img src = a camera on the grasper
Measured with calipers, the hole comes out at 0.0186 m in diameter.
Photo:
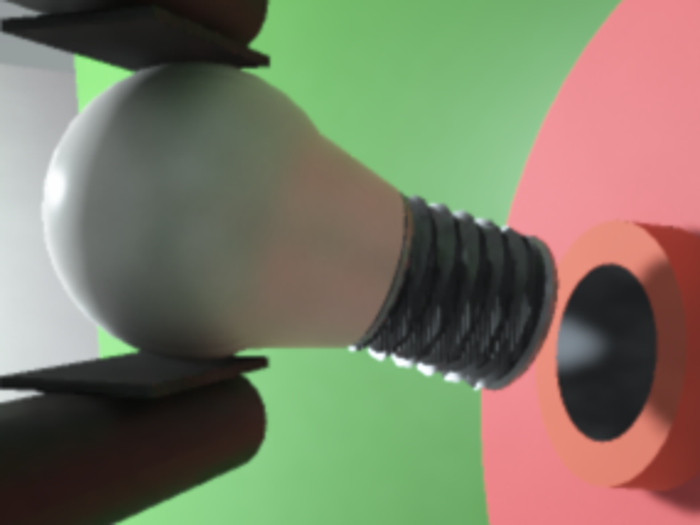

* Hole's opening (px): [602, 351]
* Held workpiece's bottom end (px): [514, 314]
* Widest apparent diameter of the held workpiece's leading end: 150 px
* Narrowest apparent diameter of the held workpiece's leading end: 71 px
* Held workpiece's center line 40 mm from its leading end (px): [146, 196]
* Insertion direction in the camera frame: [0.97, 0.10, 0.20]
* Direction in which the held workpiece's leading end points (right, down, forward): [0.94, 0.30, 0.19]
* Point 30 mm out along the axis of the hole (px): [328, 326]
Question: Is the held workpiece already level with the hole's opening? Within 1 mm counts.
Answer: No
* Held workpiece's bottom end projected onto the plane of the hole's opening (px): [603, 323]
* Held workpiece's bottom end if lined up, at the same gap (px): [513, 343]
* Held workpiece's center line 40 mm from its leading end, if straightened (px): [131, 277]
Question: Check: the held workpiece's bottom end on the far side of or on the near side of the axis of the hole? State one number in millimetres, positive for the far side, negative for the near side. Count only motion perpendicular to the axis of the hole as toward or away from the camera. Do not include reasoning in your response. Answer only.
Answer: 0.2
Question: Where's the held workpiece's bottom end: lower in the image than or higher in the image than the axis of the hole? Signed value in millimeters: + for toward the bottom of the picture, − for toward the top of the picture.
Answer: -2.9
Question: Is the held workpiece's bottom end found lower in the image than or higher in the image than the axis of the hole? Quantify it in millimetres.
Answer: Higher, 2.9 mm
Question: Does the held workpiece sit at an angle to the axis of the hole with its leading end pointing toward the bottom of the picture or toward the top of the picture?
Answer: Down
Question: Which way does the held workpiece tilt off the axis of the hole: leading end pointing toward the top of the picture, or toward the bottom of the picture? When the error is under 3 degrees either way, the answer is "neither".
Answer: Down
